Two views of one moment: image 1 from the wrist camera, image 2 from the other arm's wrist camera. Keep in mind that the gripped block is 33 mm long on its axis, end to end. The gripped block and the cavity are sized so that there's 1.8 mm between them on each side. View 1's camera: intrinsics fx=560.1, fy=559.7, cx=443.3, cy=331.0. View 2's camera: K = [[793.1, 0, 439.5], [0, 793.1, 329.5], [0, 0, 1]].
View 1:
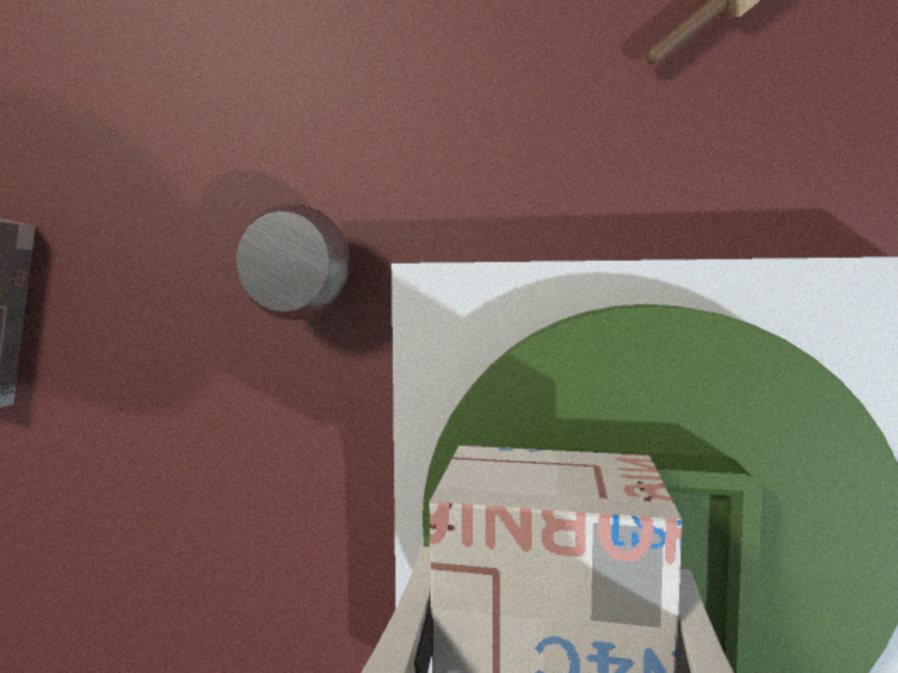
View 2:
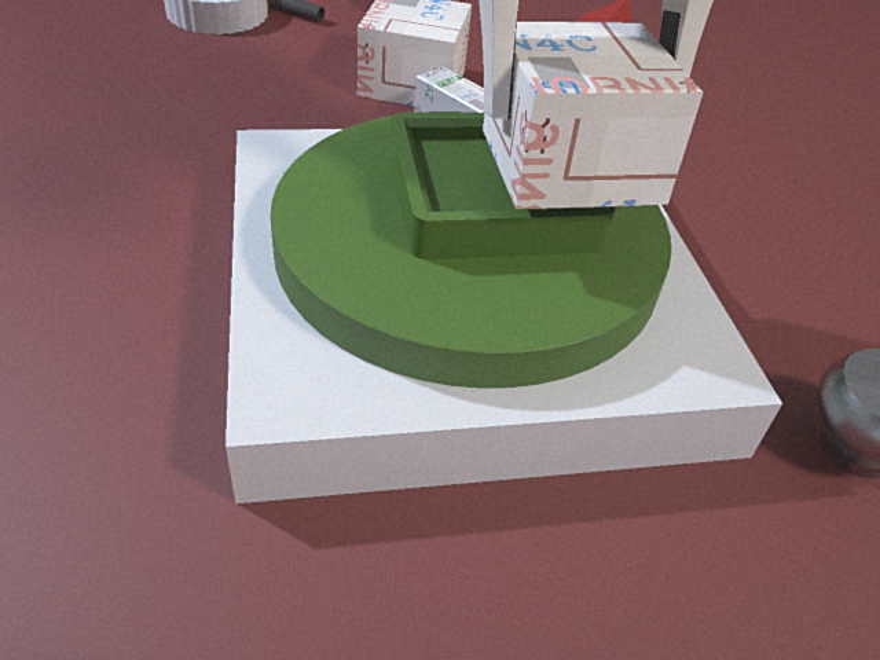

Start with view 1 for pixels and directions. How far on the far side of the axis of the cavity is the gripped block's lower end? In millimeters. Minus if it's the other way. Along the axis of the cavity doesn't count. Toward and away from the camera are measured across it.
-15.4

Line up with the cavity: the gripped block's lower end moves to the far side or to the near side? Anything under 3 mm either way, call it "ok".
Far side

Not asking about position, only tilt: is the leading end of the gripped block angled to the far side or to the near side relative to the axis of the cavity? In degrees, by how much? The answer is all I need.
1.8° to the near side

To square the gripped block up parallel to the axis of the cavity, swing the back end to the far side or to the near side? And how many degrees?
1.8° to the near side
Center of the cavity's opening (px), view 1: (626, 586)
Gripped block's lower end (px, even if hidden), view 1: (550, 538)
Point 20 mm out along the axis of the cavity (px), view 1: (638, 637)
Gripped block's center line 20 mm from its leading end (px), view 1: (549, 585)
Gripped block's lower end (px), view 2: (570, 166)
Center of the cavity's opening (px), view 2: (497, 160)
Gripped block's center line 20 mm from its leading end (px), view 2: (583, 101)
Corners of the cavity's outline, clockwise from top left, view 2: (410, 121), (551, 120), (593, 203), (432, 207)
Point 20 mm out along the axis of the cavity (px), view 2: (506, 99)
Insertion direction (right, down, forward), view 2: [-0.08, 0.72, 0.69]
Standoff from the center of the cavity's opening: 5.8 mm
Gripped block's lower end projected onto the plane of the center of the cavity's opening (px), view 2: (566, 183)
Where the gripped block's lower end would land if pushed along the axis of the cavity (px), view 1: (550, 527)

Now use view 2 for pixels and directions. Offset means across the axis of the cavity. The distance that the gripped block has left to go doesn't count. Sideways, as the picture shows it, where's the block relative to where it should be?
Too far right

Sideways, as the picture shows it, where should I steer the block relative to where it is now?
Further left

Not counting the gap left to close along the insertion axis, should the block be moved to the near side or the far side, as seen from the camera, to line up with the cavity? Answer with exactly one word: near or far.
far

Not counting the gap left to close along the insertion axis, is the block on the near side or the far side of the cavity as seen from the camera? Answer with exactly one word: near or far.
near
